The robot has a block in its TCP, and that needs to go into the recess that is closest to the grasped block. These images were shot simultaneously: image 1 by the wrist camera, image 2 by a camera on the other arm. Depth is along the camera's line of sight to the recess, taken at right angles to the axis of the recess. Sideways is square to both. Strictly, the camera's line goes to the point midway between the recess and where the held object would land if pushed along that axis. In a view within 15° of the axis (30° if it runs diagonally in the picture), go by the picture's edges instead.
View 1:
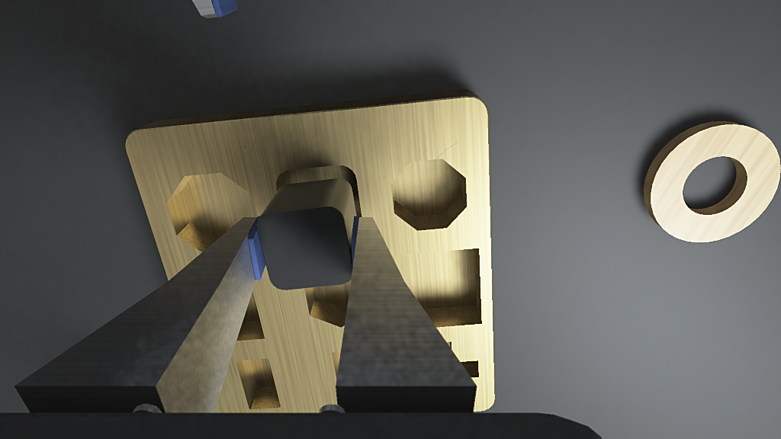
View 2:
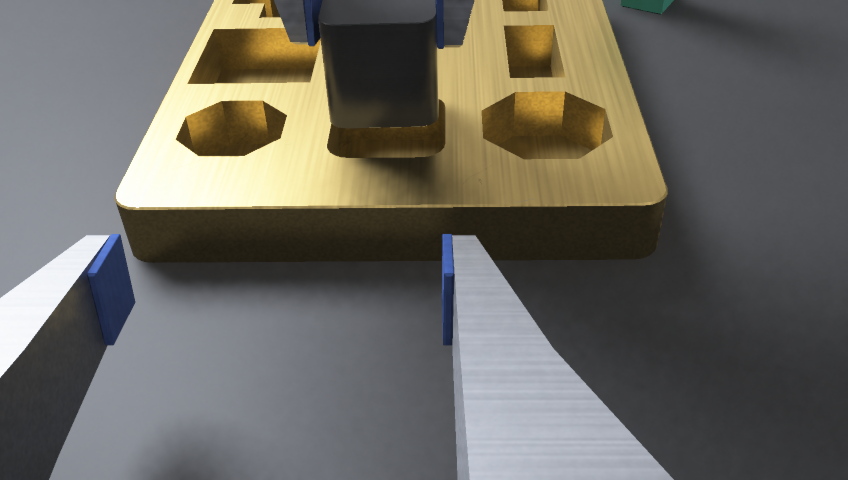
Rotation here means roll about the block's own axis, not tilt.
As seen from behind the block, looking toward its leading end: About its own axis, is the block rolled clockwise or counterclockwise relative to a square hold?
Counterclockwise
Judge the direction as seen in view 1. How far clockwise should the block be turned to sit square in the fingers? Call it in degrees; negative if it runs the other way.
7
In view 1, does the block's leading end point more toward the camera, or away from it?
Away
